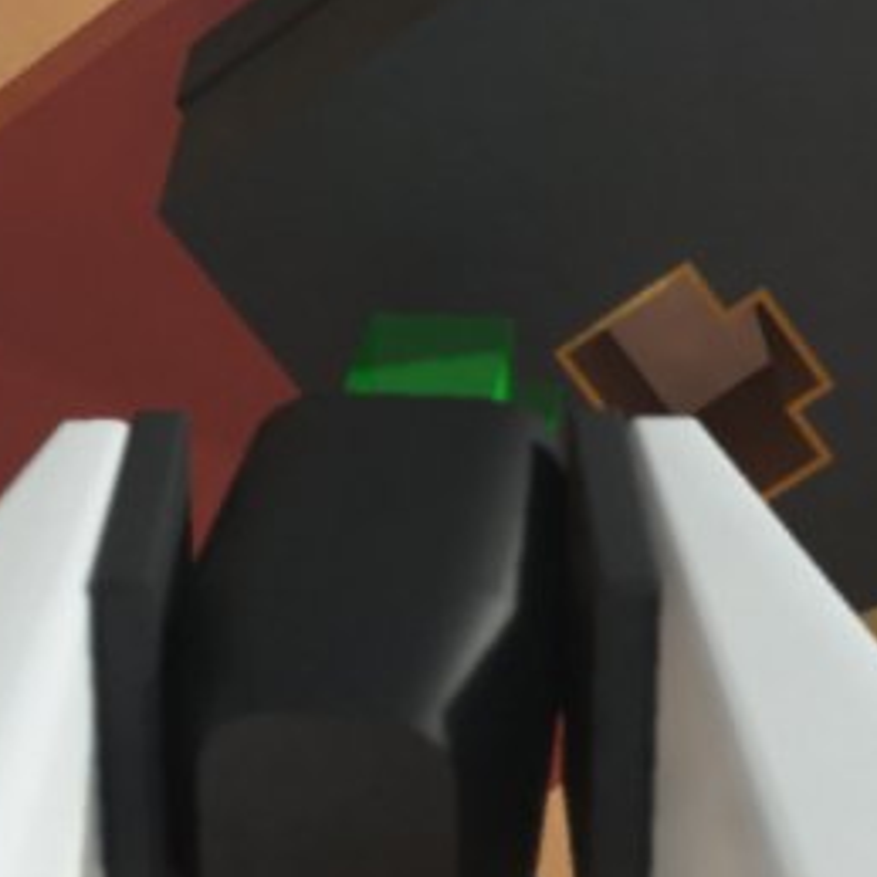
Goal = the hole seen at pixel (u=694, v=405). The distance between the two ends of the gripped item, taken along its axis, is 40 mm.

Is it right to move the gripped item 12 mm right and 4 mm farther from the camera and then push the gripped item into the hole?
Not yet. Swing the gripped item's back end 5.8° right and 2.3° farther from the camera, pivoting on its tip. Twist it 36.0° counterclockwise, as seen from its back end. Then make that move, and push it straight in.
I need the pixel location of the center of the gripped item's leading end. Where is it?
(444, 429)
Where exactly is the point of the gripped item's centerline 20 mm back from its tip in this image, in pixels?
(395, 601)
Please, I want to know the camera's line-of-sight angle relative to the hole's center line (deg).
22.6
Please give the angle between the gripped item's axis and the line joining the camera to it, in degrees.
21.7
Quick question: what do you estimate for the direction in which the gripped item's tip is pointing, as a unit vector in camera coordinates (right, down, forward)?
[0.14, -0.40, 0.91]
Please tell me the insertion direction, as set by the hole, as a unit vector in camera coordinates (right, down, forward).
[0.03, -0.42, 0.90]
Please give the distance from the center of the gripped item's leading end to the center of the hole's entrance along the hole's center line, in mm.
8
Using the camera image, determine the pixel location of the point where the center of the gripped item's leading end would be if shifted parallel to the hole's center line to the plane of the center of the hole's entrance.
(443, 370)
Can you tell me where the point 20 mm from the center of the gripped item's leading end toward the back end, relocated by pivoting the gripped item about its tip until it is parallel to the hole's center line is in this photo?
(446, 614)
